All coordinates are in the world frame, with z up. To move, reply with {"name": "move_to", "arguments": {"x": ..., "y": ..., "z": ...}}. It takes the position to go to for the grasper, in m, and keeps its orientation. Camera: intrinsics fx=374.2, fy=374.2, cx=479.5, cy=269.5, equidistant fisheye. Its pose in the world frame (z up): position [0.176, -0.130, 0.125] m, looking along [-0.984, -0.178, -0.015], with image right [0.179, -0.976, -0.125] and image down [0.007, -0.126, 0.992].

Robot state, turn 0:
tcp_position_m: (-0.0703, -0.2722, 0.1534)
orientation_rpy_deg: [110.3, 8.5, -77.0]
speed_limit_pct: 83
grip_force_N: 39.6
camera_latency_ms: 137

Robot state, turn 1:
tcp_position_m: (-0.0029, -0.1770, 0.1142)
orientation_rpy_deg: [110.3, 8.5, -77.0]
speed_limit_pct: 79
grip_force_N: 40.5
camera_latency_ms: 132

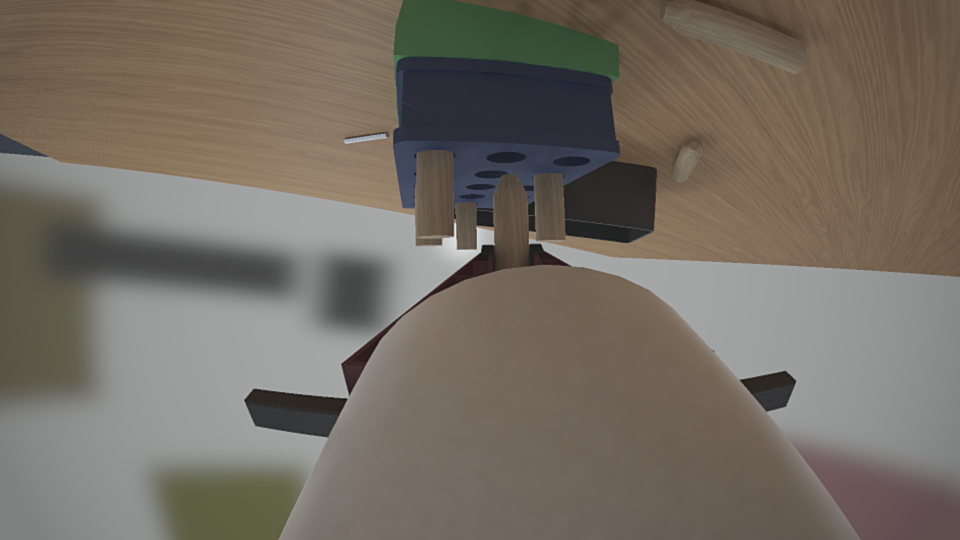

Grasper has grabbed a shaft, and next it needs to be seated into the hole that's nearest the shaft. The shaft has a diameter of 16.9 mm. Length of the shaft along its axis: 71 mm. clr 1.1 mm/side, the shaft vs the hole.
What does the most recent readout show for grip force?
40.5 N
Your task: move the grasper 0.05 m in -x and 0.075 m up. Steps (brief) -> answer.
Now at (-0.0029, -0.1770, 0.1142)
Move by (-0.0500, 0.0000, 0.0750)
x: -0.0029 - 0.0500 = -0.0529
y: -0.1770 + 0.0000 = -0.1770
z: 0.1142 + 0.0750 = 0.1892
Answer: {"name": "move_to", "arguments": {"x": -0.0529, "y": -0.1770, "z": 0.1892}}
